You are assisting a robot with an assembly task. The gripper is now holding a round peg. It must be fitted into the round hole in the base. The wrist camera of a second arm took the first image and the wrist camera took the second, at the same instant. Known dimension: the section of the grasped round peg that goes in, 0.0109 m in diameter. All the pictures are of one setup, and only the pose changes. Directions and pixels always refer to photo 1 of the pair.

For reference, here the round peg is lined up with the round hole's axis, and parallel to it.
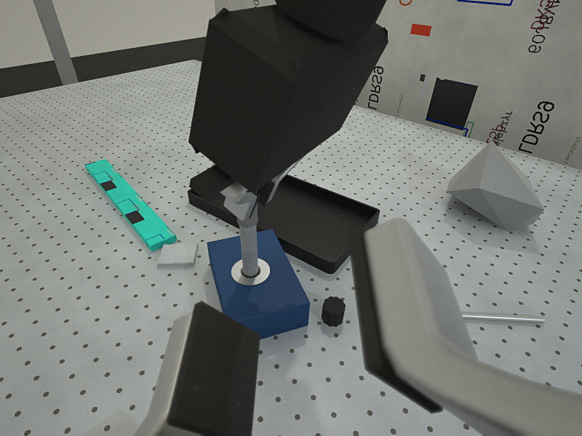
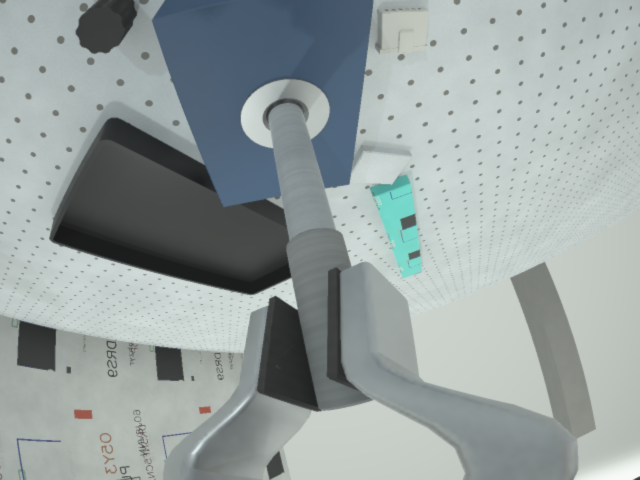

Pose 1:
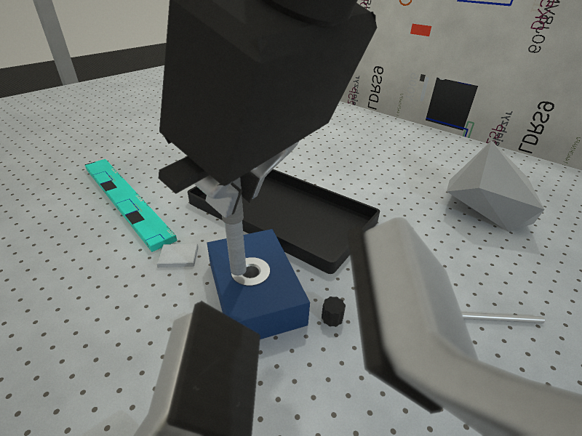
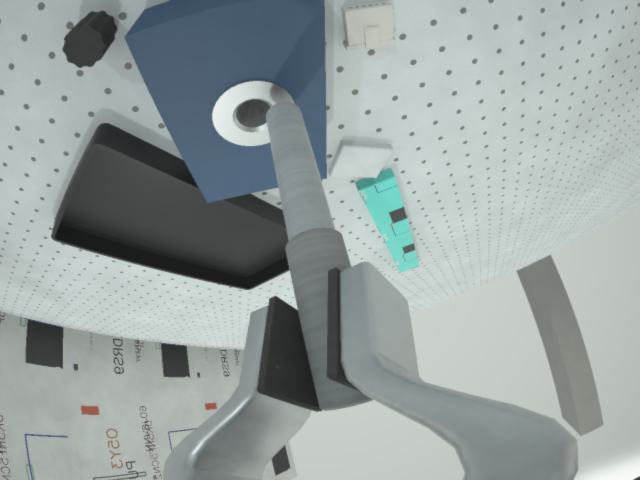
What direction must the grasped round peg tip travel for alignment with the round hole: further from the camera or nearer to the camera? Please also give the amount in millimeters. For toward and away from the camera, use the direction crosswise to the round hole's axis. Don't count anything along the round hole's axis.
further, 5.3 mm
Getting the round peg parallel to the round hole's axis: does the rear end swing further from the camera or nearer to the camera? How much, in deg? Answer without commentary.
nearer, 0.6°
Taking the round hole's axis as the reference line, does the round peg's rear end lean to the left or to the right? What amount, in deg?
left, 0.7°
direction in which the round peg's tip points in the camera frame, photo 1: [-0.01, 0.80, 0.60]

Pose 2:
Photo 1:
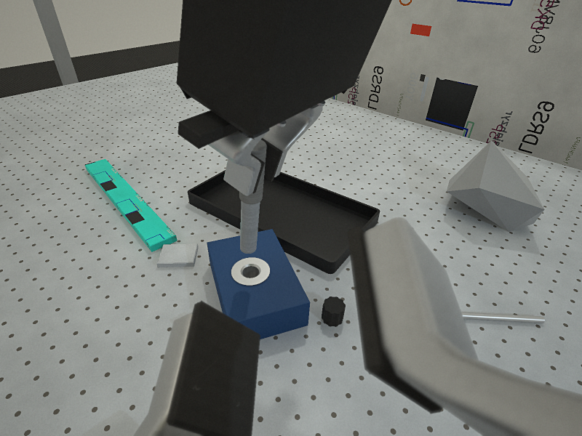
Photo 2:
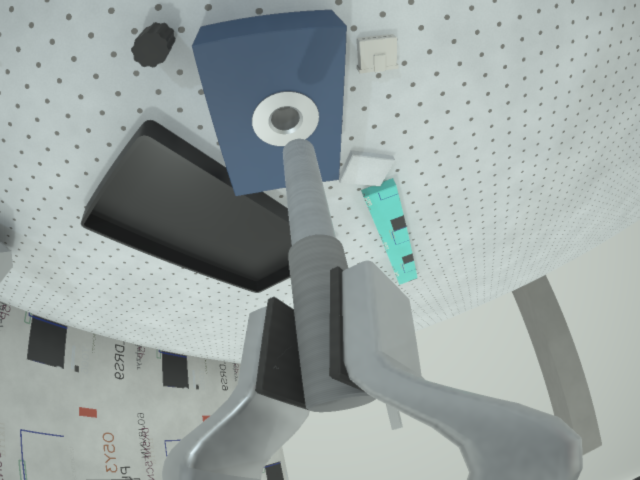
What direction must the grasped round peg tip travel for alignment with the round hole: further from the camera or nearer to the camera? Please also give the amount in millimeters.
further, 5.3 mm
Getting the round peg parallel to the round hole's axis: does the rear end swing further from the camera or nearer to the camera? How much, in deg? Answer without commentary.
further, 8.4°
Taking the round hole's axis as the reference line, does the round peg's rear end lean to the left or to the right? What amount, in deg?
right, 4.3°
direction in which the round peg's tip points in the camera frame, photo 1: [-0.11, 0.70, 0.70]

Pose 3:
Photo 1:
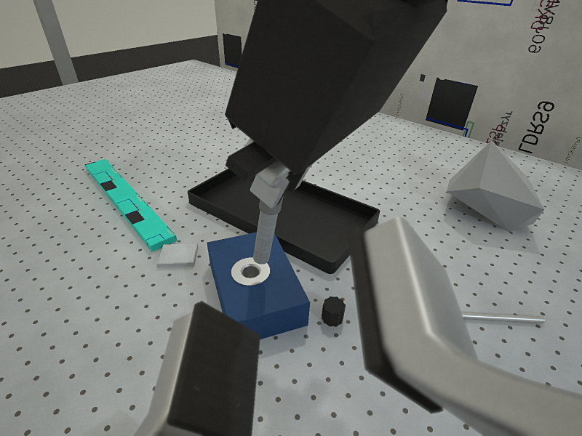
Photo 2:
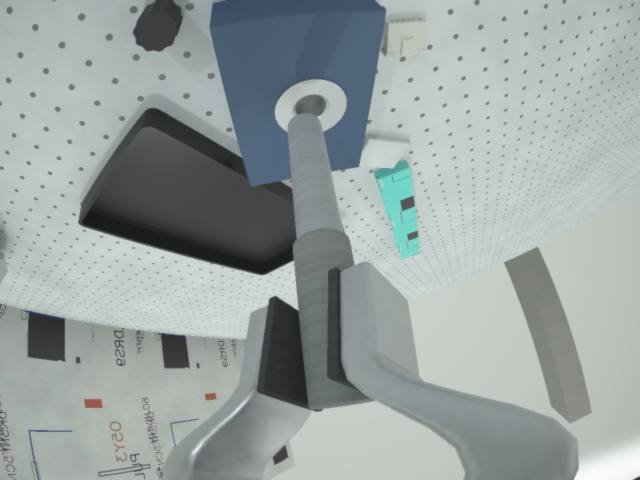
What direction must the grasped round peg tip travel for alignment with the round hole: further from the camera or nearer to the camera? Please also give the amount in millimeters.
further, 6.0 mm
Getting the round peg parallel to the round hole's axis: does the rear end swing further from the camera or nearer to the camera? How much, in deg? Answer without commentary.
further, 4.8°
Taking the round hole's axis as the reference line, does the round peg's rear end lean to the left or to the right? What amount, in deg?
right, 8.0°
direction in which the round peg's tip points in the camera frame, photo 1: [-0.17, 0.74, 0.65]
